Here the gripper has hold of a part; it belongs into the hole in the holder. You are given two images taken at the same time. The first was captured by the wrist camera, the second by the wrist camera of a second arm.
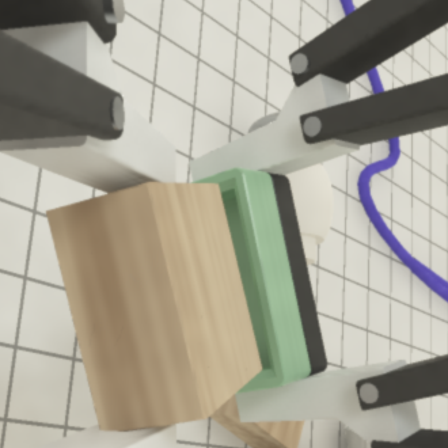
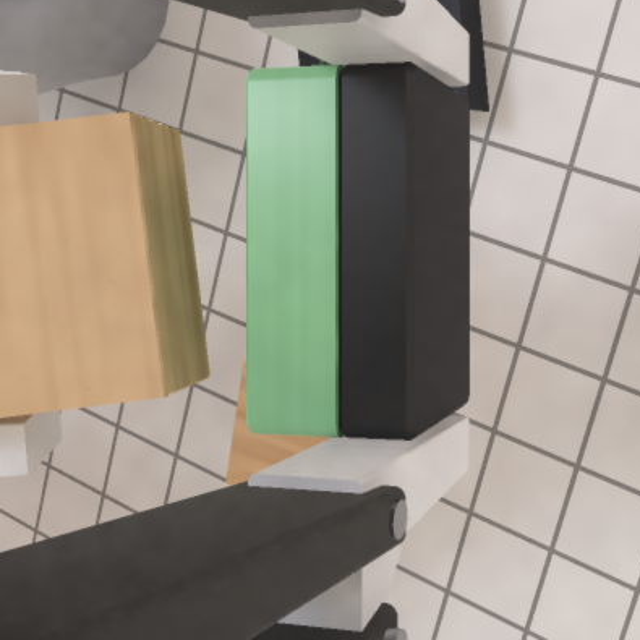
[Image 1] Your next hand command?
Swing the part's tail end 5° up in the image and 14° away from the camera, pivoting on its leading end. Shift the part 8 mm away from the camera. Then slide it straight in.
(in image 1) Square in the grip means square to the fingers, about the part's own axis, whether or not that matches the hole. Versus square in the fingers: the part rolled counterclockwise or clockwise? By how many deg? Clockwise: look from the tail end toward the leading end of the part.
11° counterclockwise
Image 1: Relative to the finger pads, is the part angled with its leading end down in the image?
No
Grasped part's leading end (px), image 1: [197, 286]
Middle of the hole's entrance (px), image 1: [208, 287]
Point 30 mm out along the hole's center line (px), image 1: [129, 295]
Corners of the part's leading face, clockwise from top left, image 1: [134, 206], [218, 183], [262, 369], [177, 384]
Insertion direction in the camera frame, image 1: [0.53, -0.05, 0.85]
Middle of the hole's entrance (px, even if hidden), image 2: [294, 251]
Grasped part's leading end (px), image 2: [174, 254]
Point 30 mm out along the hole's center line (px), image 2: [123, 251]
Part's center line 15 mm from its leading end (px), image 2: [74, 266]
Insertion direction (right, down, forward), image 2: [0.98, 0.00, -0.20]
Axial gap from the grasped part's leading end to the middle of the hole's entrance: 16 mm
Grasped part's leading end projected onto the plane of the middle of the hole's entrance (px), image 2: [271, 254]
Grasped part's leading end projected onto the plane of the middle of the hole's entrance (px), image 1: [235, 283]
